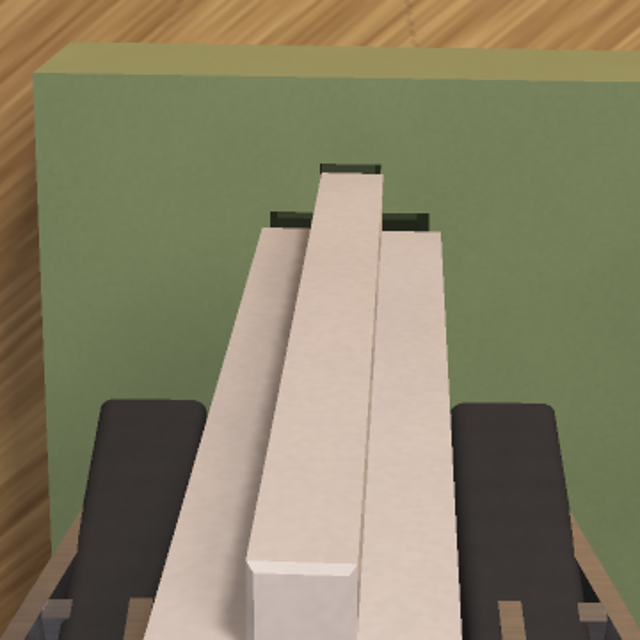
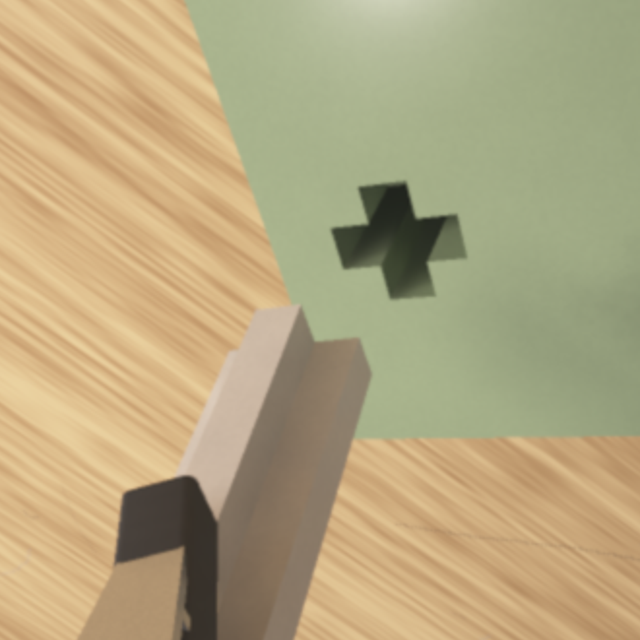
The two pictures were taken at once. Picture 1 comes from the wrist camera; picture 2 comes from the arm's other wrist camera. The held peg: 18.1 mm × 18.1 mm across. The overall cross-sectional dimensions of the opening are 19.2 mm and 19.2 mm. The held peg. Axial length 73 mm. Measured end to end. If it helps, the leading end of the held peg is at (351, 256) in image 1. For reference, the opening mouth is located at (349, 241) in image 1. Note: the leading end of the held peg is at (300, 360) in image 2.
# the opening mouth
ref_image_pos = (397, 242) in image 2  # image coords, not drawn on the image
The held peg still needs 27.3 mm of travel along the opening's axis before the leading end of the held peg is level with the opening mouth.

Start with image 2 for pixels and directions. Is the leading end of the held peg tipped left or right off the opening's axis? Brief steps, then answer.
Leading end at (300, 360)
30 mm back along its center line: (238, 531)
If it were straight, that would be at (215, 522)
The difference has a component of 23.9 px right
At about 8.91 px/mm, that's 23.9 / 8.91 = 2.7 mm
Its back end leans asin(2.7 / 30) = 5° that way, so its leading end points left
Final answer: Left

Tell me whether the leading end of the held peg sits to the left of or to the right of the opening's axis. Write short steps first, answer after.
Leading end at (300, 360), opening at (397, 242)
Gap along the axis ≈ 27.3 mm
Pushed straight in, it lands at (359, 247)
Its miss has a component of 32.0 px left
Scale that way ≈ 6.87 px/mm
Offset = 32.0 / 6.87 = 4.7 mm
Final answer: Left

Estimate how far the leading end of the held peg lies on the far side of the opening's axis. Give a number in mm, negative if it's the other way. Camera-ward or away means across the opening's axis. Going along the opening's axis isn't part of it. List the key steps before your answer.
Image 2: leading end at (300, 360), opening at (397, 242)
Image 1: leading end at (351, 256), opening at (349, 241)
Let g be the gap along the axis, d the offset away from image 2's camera, and s the offset to the right in image 2
s ≈ -4.7 mm
In image 2 it looks 18.7 mm out along the axis: 0.58 g + 0.81 d + 0.02 s = 18.7
In image 1 it looks 1.5 mm out along the axis: 0.27 g - 0.62 d + 0.74 s = 1.5
Solving: g = 27.1 mm, d = 3.8 mm
Final answer: 3.8

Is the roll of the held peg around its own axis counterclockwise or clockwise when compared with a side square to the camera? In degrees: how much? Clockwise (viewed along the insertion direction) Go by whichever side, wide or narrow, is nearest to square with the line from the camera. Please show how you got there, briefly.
Across its leading end, its midline runs from (241, 366) to (363, 354)
Square to the camera, that would run from (239, 337) to (362, 382)
So it's rolled about 33° counterclockwise
Final answer: 33 degrees counterclockwise
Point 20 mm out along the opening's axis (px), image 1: (350, 291)
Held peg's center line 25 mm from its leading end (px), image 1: (339, 357)
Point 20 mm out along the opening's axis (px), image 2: (358, 324)
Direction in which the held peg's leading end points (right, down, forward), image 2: [0.27, -0.70, 0.67]
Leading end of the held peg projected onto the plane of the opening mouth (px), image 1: (349, 193)
